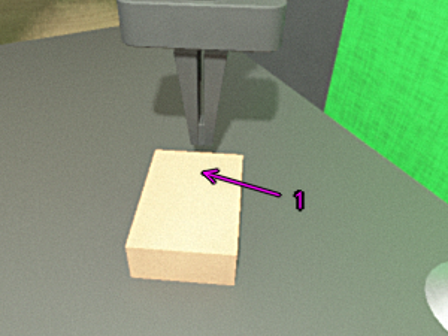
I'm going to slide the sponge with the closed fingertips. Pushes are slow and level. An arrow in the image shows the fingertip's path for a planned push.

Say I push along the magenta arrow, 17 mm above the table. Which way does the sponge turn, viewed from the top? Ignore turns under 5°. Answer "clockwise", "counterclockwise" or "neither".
counterclockwise
